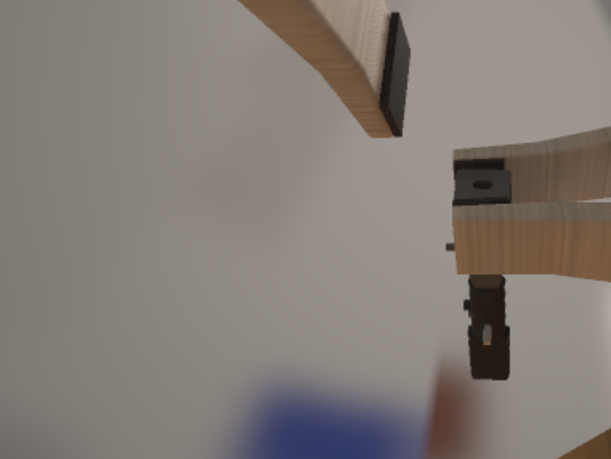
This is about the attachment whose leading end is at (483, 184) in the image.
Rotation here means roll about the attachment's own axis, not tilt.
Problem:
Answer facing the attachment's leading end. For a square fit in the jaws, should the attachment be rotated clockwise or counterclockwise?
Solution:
counterclockwise

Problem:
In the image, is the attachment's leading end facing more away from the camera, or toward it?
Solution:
toward
